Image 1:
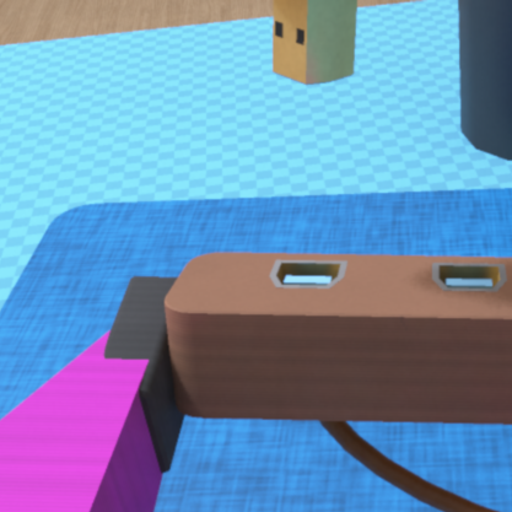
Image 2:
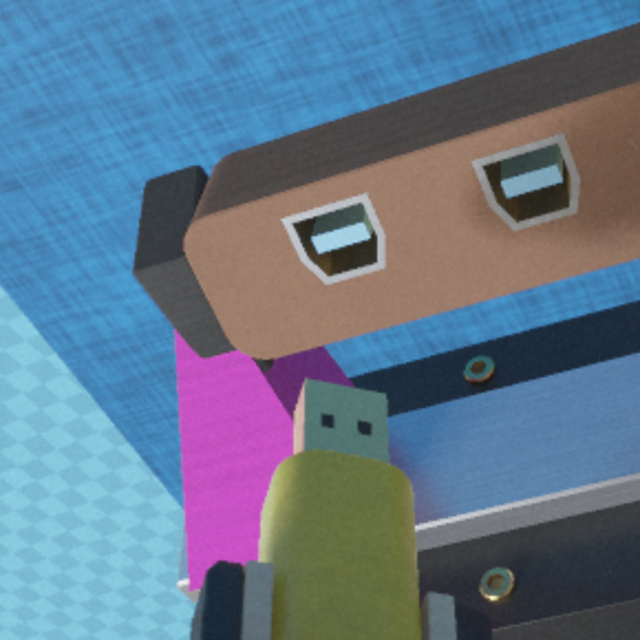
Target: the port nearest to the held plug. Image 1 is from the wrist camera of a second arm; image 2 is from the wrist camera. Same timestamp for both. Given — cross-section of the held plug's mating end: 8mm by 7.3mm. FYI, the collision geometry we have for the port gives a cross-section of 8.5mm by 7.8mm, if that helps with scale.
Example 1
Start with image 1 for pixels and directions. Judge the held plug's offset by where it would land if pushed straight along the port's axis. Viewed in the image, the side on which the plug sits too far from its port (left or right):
Right

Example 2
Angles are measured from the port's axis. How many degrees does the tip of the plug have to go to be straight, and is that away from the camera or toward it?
7°, toward the camera

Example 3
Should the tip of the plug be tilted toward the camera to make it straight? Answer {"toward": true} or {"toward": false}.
{"toward": true}

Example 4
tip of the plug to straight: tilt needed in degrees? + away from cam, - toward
-7°

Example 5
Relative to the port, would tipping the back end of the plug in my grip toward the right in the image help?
No

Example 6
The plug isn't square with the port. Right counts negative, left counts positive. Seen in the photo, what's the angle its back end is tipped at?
-3°

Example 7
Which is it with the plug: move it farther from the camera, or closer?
Move it farther from the camera, 3.6 mm.

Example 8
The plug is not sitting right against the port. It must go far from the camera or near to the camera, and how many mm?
Far from the camera, by 3.6 mm.

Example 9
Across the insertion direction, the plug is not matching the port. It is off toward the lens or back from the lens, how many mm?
Toward the lens, 3.6 mm.

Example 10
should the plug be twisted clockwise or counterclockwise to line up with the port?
counterclockwise

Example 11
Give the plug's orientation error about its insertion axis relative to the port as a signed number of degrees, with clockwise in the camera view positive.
37°

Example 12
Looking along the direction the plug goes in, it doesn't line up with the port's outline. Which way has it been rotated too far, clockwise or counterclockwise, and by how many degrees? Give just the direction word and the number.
clockwise 37
